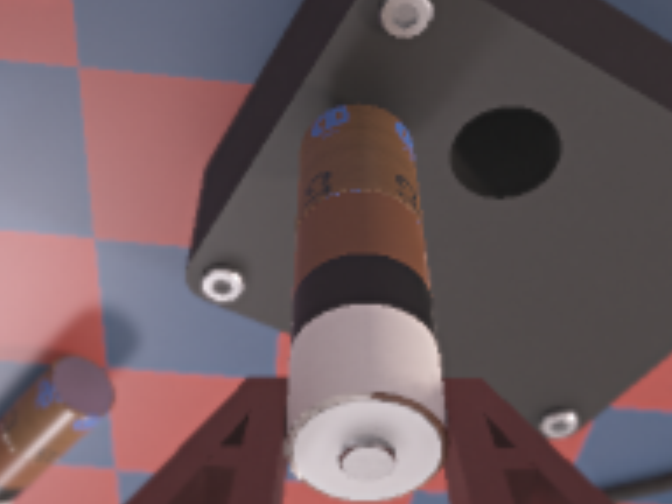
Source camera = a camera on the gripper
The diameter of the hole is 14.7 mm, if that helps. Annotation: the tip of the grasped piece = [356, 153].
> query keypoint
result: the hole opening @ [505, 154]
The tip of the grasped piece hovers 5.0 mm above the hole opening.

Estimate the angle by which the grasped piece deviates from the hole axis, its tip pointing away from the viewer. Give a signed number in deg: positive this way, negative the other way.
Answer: 4

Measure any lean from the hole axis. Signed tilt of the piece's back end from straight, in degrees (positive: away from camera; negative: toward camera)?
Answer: -4°

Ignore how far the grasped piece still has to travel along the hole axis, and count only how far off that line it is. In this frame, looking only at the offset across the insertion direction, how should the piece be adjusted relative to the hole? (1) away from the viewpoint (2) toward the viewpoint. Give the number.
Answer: 1

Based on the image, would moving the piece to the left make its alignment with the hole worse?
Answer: Yes

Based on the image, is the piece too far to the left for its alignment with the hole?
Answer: Yes

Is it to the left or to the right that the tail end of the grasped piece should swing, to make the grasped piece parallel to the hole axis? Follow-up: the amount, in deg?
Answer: Left, 1 deg
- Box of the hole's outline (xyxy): [449, 106, 561, 198]
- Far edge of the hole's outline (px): [507, 198]
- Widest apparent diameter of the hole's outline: 113 px
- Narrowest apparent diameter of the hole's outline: 90 px
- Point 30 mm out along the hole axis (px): [536, 312]
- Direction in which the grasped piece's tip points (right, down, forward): [-0.01, -0.65, 0.76]
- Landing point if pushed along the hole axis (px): [356, 131]
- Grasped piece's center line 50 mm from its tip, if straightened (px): [359, 478]
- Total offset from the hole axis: 20.0 mm
